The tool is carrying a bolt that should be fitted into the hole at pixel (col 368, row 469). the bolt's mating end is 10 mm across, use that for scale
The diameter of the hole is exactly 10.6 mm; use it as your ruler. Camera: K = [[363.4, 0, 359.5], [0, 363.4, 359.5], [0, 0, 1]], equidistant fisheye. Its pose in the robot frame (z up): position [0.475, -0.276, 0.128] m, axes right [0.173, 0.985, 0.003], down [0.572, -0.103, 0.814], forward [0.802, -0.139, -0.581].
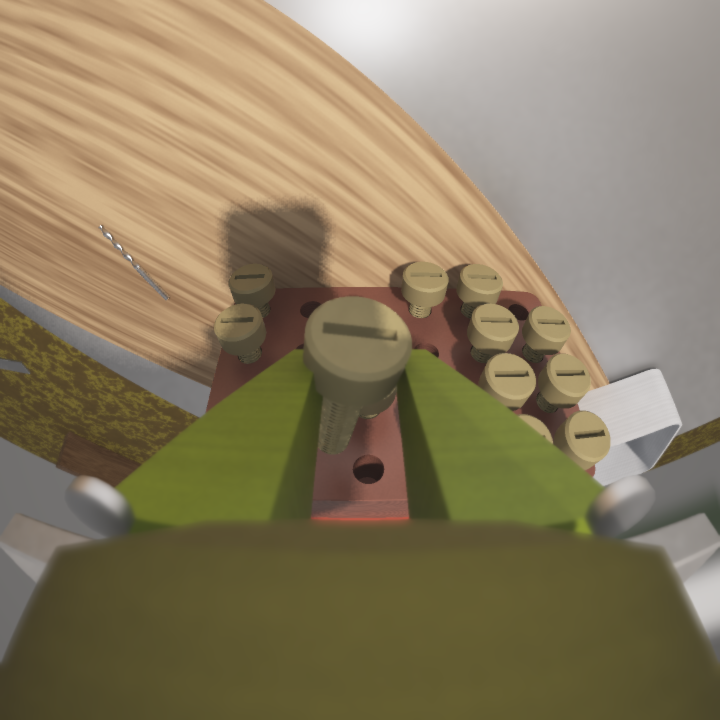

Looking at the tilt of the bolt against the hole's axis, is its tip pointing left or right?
Left
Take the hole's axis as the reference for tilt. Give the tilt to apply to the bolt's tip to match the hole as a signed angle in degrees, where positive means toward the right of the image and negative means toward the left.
+10°
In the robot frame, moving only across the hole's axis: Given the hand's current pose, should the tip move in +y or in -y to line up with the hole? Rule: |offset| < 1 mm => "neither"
+y
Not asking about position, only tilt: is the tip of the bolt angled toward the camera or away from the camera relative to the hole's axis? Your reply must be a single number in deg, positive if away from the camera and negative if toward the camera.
1
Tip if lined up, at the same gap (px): (370, 443)
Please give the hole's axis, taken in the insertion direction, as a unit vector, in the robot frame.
[0.98, -0.17, 0.00]
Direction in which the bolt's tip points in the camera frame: [-0.17, 0.57, 0.80]
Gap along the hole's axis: 23.1 mm
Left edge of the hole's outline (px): (352, 470)
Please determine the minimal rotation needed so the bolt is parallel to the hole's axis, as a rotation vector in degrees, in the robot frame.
[0, 0, 10]
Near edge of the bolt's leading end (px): (332, 454)
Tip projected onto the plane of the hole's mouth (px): (336, 465)
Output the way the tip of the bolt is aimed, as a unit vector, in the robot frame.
[0.94, -0.34, 0.00]
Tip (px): (331, 438)
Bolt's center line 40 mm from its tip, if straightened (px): (317, 354)
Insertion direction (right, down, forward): [0.00, 0.58, 0.81]
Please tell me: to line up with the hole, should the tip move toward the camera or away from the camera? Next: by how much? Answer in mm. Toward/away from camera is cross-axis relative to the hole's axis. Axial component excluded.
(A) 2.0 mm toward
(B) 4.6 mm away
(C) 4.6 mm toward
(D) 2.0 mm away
A
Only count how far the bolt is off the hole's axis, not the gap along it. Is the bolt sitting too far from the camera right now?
Yes
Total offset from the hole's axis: 10.8 mm
